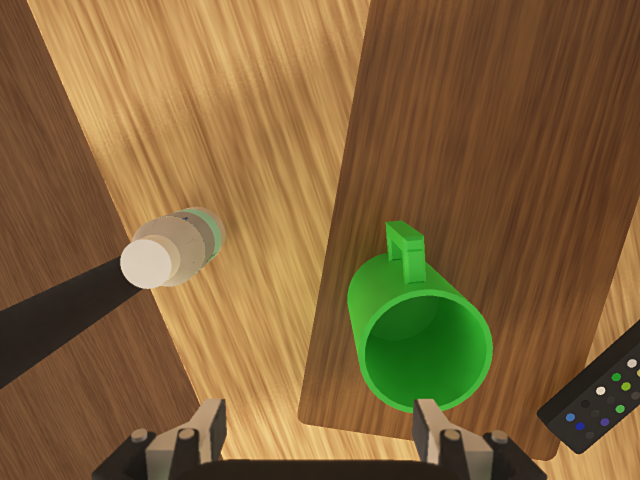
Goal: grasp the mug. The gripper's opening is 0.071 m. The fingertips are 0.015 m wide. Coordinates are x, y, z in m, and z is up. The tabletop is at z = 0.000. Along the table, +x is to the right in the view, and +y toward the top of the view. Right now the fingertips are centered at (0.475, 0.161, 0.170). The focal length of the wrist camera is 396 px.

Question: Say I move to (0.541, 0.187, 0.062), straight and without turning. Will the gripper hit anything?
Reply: Yes.

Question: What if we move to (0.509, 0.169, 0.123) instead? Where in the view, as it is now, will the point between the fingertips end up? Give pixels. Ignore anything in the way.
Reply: (387, 341)

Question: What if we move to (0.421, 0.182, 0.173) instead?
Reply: (168, 370)

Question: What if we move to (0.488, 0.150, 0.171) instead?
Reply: (351, 445)

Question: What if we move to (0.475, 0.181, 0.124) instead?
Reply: (319, 320)

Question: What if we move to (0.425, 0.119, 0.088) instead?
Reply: (236, 394)

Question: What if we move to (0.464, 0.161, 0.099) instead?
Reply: (299, 336)
